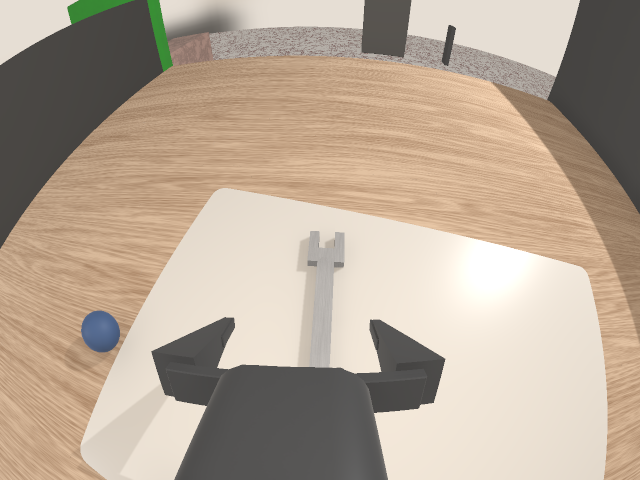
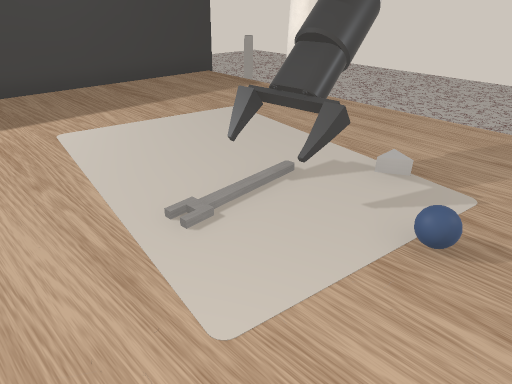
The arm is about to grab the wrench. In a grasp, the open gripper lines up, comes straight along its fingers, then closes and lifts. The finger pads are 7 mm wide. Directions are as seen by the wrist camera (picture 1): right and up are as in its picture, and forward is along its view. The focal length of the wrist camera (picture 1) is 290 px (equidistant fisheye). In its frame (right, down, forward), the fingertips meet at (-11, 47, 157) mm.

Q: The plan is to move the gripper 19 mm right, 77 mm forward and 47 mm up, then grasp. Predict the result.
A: It slips out as the fingers close.
